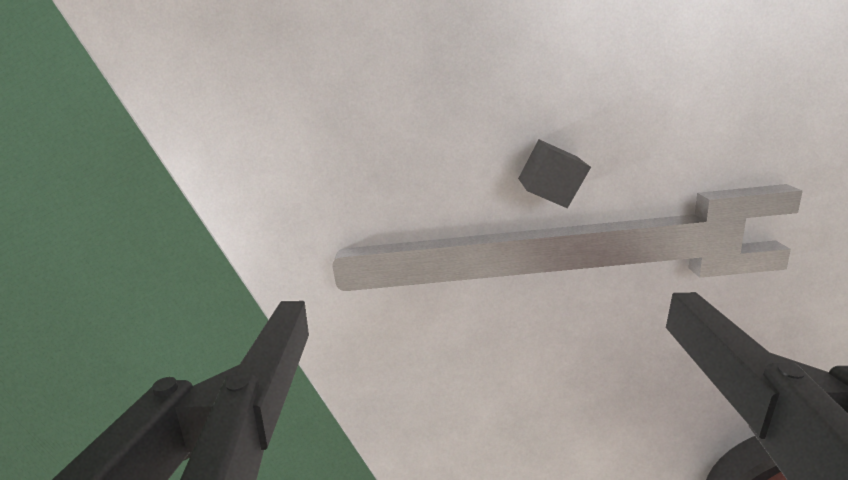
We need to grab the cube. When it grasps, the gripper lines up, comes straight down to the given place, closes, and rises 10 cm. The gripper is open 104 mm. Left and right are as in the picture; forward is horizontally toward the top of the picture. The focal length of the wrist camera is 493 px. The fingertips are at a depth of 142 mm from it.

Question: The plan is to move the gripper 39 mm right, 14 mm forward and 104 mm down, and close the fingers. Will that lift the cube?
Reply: Yes.
